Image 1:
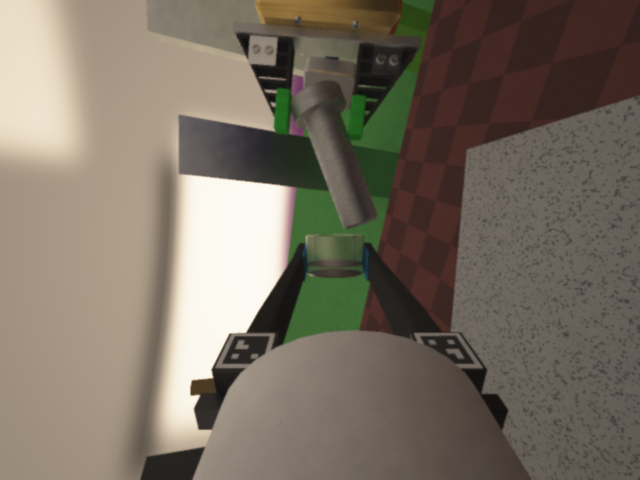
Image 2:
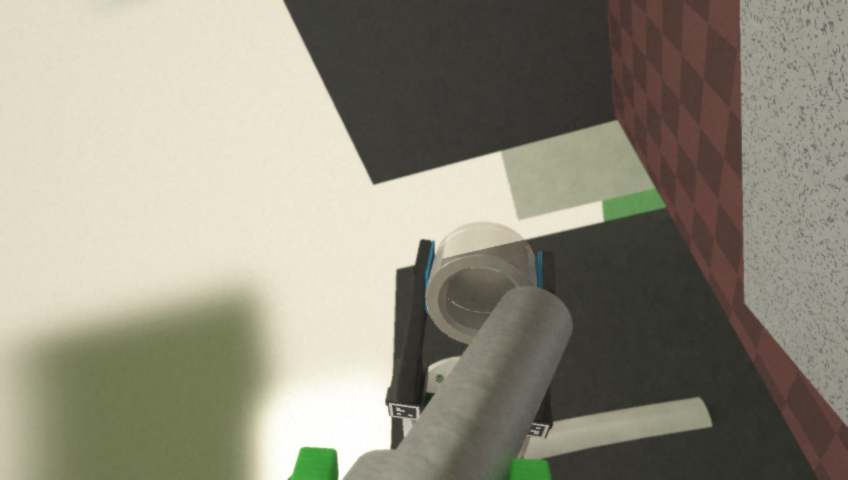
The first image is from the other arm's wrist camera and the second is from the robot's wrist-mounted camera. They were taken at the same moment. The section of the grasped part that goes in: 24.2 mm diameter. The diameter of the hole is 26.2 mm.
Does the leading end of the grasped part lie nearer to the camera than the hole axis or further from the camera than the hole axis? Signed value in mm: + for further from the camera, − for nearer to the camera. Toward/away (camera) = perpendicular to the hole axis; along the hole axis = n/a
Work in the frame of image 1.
+4.2

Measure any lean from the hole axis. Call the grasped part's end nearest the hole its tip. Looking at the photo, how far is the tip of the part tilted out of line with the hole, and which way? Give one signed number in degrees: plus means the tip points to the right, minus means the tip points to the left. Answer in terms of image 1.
20°

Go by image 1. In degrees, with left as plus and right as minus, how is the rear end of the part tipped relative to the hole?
+20°
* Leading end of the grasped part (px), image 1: (361, 224)
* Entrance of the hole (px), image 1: (334, 235)
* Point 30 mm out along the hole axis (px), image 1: (334, 189)
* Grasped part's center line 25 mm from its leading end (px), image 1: (348, 188)
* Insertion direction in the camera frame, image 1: [0.01, 1.00, 0.05]
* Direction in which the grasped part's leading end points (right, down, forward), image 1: [0.35, 0.94, 0.04]
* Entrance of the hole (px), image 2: (481, 303)
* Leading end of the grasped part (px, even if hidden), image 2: (536, 315)
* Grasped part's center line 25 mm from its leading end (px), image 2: (509, 363)
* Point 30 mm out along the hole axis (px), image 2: (476, 365)
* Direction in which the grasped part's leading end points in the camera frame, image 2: [0.47, -0.42, 0.77]
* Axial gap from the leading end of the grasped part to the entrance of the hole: 7.0 mm
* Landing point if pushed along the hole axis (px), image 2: (535, 302)
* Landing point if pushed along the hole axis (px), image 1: (361, 234)

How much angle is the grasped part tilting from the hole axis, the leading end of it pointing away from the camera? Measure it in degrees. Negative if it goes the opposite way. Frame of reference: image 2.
+2

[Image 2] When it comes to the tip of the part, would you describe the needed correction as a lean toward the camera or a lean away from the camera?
Toward
